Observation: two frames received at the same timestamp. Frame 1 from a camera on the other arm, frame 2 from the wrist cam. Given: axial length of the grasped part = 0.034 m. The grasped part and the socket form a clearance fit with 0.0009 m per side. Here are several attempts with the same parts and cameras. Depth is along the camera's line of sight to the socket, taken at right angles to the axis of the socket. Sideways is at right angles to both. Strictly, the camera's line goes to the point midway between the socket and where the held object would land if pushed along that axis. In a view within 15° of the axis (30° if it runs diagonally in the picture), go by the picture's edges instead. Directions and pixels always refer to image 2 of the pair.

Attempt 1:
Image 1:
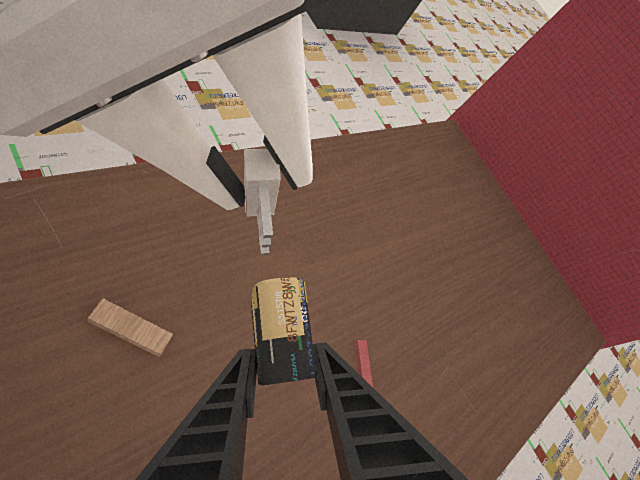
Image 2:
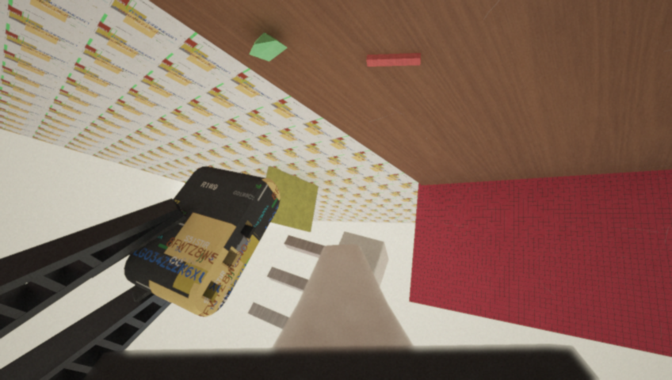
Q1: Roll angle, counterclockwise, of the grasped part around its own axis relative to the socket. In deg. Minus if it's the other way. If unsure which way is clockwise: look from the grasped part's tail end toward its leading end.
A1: 0
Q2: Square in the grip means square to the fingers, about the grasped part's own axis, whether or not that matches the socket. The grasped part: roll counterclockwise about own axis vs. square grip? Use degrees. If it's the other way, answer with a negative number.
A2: 32
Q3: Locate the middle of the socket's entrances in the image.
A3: (231, 258)
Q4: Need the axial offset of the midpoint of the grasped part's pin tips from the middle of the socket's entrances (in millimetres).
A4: 18.2

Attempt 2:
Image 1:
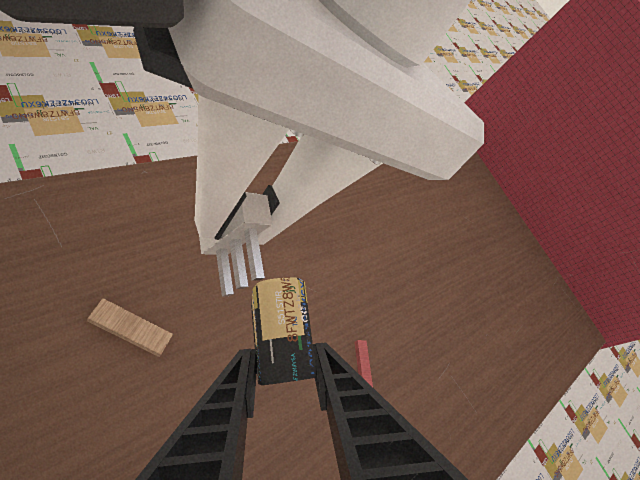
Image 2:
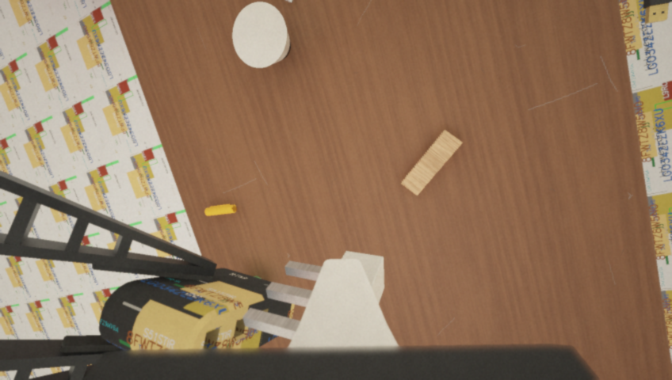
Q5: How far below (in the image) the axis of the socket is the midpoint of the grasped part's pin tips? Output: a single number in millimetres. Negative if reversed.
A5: -13.3
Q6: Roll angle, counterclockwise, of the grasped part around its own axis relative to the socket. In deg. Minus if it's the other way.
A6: 31
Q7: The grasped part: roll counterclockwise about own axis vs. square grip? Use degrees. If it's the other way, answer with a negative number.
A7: 0
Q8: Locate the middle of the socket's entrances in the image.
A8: (241, 328)
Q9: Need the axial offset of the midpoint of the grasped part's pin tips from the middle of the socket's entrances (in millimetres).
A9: 3.4
